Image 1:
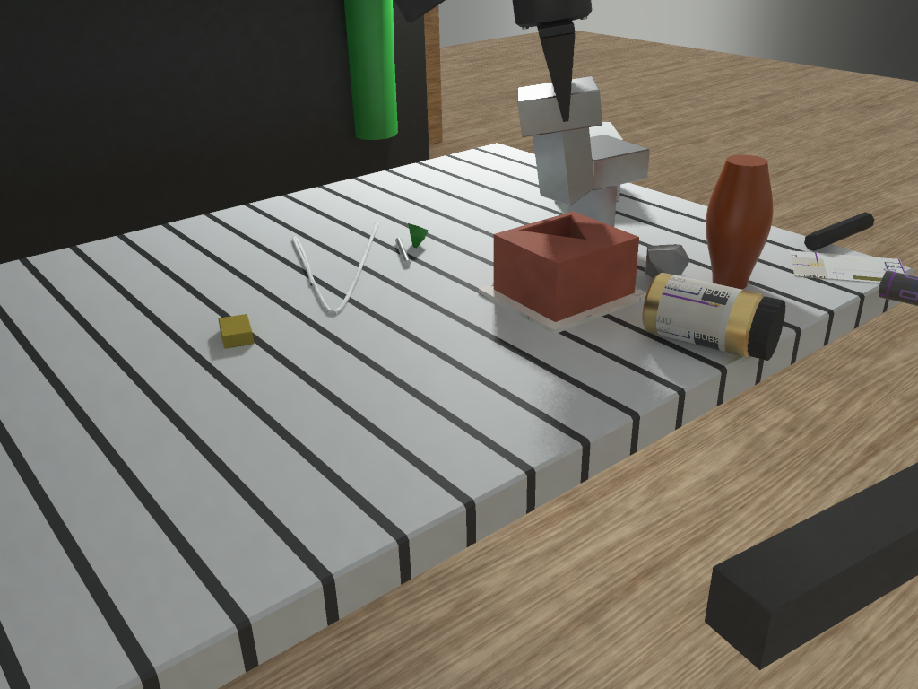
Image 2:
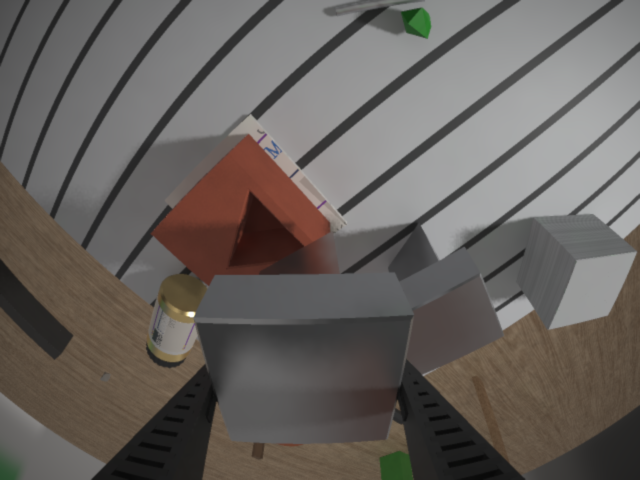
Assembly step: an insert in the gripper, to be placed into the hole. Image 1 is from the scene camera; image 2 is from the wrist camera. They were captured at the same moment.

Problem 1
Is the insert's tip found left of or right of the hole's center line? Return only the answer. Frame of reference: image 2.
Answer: right

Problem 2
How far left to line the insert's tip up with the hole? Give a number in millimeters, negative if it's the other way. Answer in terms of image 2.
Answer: 27

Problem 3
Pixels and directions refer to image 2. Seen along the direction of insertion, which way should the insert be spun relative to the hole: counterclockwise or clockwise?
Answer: It should be spun counterclockwise.

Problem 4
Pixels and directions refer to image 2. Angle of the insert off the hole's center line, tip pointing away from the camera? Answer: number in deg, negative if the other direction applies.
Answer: 9

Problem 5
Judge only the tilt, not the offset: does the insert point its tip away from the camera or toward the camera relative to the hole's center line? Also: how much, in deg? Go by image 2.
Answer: away, 9°

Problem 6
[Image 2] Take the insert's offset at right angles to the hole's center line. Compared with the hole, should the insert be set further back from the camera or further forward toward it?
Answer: Further forward

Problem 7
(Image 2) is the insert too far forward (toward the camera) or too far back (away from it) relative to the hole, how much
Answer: too far back, 2 mm
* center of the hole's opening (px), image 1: (559, 227)
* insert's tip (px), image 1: (568, 197)
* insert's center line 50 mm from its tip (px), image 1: (561, 133)
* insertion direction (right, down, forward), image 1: [0.02, 0.88, 0.47]
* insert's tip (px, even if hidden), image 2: (308, 269)
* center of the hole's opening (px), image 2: (262, 240)
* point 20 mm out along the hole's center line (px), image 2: (256, 261)
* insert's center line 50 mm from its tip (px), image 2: (306, 329)
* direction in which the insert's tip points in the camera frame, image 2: [-0.02, -0.38, 0.92]
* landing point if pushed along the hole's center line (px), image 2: (309, 253)
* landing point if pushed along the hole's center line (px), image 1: (567, 216)

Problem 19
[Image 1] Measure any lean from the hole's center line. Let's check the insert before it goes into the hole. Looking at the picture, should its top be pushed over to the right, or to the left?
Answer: Right

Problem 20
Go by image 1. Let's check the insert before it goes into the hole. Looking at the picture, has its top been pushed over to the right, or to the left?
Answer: Left
